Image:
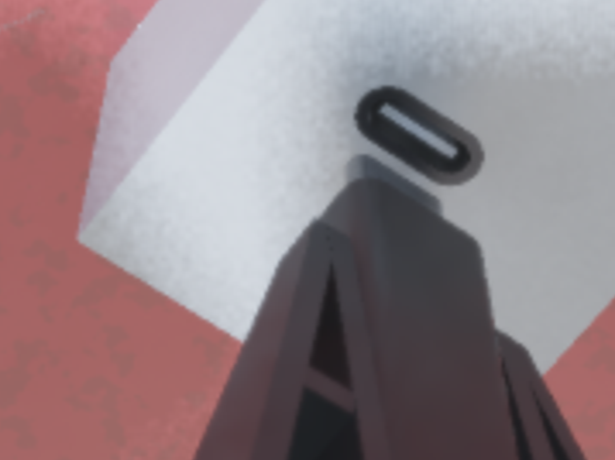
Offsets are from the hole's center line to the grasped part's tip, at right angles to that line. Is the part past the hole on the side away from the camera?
Yes
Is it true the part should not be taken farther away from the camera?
Yes
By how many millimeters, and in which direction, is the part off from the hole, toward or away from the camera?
3.3 mm away from the camera
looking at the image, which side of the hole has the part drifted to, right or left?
left
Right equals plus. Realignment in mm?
2.3 mm
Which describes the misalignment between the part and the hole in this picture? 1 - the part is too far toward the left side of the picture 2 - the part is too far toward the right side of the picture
1
